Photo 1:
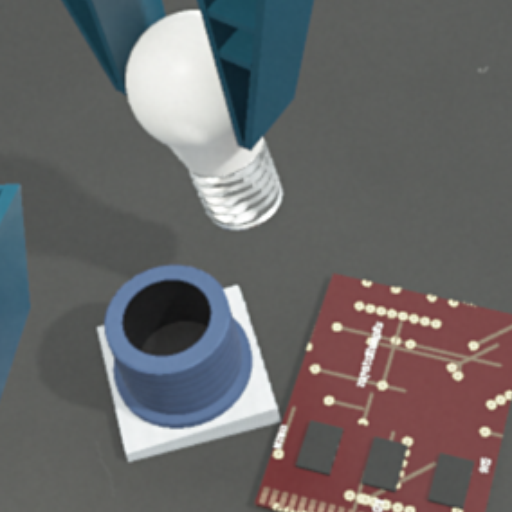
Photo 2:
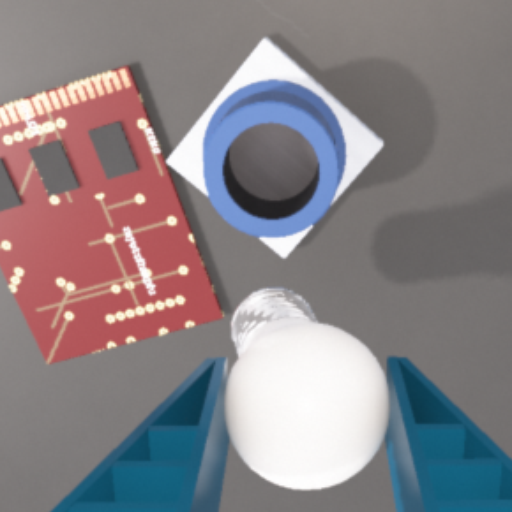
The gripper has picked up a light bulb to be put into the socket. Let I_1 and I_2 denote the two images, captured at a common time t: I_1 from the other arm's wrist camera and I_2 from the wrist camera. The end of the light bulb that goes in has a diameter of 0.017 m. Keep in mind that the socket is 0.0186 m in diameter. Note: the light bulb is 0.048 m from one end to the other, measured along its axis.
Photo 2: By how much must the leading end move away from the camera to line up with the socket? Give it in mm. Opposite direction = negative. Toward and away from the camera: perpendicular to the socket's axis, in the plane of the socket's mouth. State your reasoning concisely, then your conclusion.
Photo 2: leading end at [272, 324], socket at [271, 172]
Photo 1: leading end at [245, 203], socket at [166, 317]
Let g be the gap along the axis, d the offset away from photo 2's camera, and s the offset to the right in photo 2
s ≈ 3.9 mm
In photo 2 it looks 29.3 mm out along the axis: 0.19 g + 0.98 d - 0.06 s = 29.3
In photo 1 it looks 17.1 mm out along the axis: 0.55 g + 0.4 d + 0.73 s = 17.1
Solving: g = 4.7 mm, d = 29.2 mm
Answer: -29.2
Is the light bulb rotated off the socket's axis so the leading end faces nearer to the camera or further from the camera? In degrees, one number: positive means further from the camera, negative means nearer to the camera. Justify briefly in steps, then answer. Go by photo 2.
Leading end at [272, 324]
30 mm back along its center line: [301, 392]
If it were straight, that would be at [266, 387]
The difference has a component of 2.5 px further from the camera
At about 5.37 px/mm, that's 2.5 / 5.37 = 0.5 mm
Its tail end leans asin(0.5 / 30) = 1° that way, so its leading end points nearer to the camera
Answer: -1
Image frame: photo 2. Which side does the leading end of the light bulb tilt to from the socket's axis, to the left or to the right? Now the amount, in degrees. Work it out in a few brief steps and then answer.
Leading end at [272, 324]
30 mm back along its center line: [301, 392]
If it were straight, that would be at [266, 387]
The difference has a component of 35.8 px to the right
At about 5.92 px/mm, that's 35.8 / 5.92 = 6.0 mm
Its tail end leans asin(6.0 / 30) = 12° that way, so its leading end points to the left
Answer: left, 12°
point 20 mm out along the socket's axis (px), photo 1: [147, 263]
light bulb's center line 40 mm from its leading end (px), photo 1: [189, 61]
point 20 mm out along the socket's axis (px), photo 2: [267, 195]
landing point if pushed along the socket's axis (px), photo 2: [272, 317]
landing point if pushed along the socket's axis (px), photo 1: [248, 215]
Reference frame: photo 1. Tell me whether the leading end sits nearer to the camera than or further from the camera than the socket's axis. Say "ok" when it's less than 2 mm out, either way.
further
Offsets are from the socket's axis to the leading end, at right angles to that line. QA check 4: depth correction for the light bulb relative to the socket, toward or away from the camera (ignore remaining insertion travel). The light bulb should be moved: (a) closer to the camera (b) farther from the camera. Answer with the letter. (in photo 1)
a
